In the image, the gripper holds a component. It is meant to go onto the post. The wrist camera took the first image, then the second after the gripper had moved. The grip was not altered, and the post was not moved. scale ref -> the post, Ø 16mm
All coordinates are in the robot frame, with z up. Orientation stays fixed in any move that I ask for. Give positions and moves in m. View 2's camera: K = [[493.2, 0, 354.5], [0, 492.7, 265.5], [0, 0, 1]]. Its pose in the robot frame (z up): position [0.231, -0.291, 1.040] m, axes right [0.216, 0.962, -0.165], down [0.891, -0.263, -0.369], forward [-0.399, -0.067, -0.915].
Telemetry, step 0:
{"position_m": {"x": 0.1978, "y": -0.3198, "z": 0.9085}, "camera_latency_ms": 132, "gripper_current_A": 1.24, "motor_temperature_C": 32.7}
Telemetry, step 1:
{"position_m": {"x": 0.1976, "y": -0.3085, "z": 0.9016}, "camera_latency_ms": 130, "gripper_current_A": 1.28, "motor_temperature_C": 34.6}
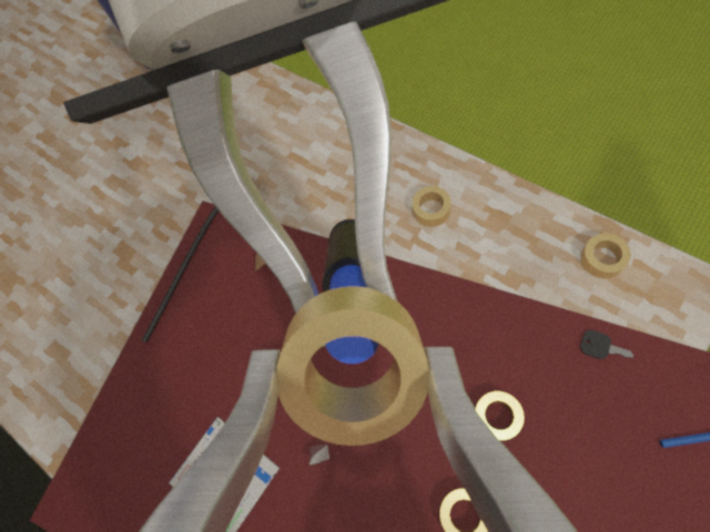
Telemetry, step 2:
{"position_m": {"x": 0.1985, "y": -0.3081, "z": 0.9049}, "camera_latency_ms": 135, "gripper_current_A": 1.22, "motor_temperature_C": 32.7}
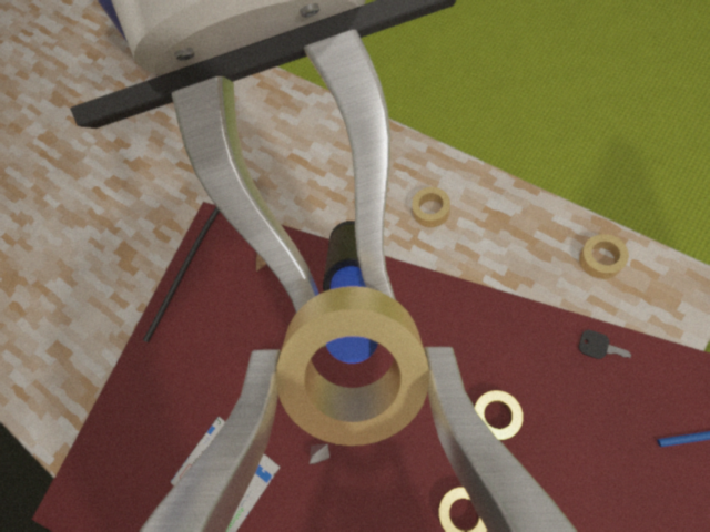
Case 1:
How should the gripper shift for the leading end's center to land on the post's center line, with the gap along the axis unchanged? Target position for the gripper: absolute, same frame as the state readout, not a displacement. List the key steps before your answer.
Now at {"x": 0.1985, "y": -0.3081, "z": 0.9049}
Move by {"x": -0.0015, "y": 0.0005, "z": 0.0013}
x: 0.1985 - 0.0015 = 0.1970
y: -0.3081 + 0.0005 = -0.3076
z: 0.9049 + 0.0013 = 0.9062
Answer: {"x": 0.1970, "y": -0.3076, "z": 0.9062}

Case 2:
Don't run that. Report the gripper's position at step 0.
{"x": 0.1978, "y": -0.3198, "z": 0.9085}

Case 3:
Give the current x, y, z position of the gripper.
{"x": 0.1985, "y": -0.3081, "z": 0.9049}
